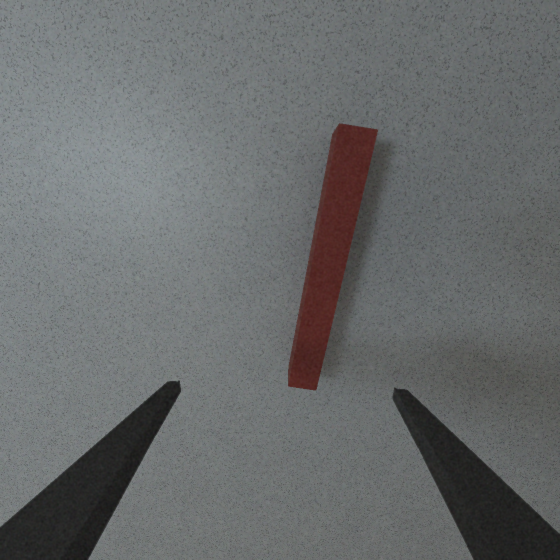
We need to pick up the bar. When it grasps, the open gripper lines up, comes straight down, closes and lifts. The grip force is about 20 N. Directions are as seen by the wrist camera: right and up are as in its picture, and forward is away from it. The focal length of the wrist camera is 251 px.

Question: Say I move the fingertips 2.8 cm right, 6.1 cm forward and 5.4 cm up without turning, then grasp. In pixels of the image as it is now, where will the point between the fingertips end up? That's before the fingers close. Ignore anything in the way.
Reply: (322, 277)

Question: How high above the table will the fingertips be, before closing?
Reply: 1.3 cm

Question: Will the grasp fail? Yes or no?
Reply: No
